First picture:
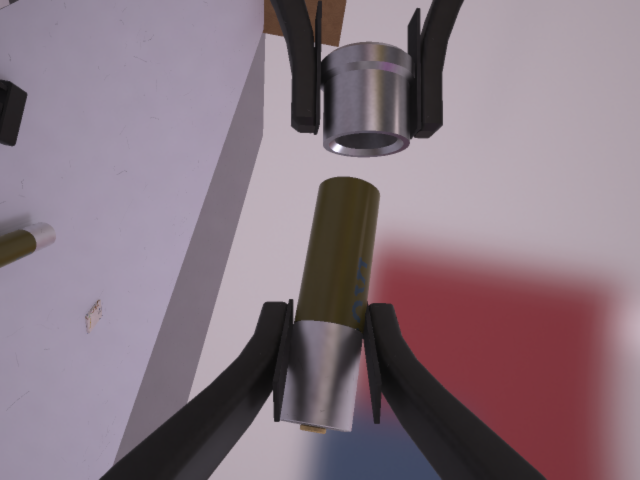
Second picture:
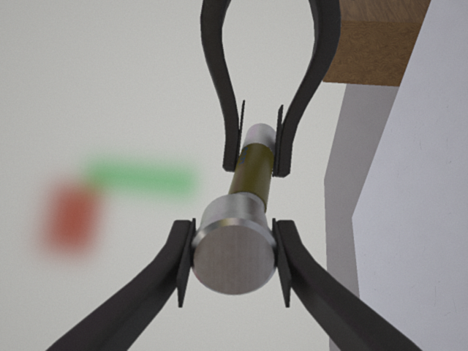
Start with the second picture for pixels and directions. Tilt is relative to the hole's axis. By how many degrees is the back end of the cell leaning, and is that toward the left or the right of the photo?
11°, toward the right.

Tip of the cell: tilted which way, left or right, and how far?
11° to the left

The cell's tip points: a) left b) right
a

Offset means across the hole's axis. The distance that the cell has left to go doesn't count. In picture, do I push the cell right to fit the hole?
No

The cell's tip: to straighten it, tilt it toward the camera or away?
Toward, by 16°.

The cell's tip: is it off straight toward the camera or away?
Away, by 16°.

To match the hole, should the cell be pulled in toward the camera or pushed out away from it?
Pushed out
